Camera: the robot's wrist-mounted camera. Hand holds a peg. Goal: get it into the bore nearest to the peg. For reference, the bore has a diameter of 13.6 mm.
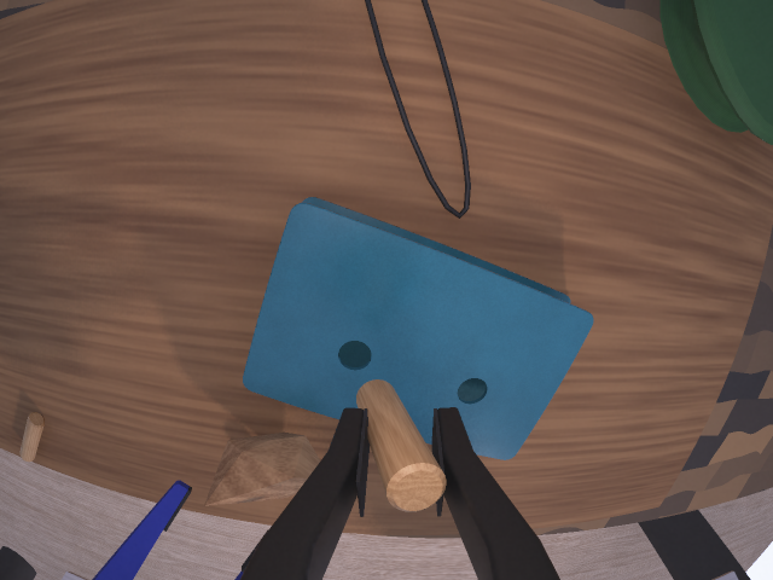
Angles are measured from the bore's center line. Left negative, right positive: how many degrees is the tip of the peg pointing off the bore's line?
-8.2°

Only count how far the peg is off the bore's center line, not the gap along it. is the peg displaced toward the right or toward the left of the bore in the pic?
toward the right

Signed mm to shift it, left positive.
8 mm

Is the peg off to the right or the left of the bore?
It's off to the right.

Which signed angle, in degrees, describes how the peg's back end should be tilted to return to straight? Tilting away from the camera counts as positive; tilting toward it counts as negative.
+10.3°

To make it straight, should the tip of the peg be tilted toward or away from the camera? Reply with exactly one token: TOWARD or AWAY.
TOWARD

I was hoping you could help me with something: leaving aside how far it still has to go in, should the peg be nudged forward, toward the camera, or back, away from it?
back

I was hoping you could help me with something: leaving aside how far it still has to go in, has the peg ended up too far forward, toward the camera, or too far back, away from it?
forward
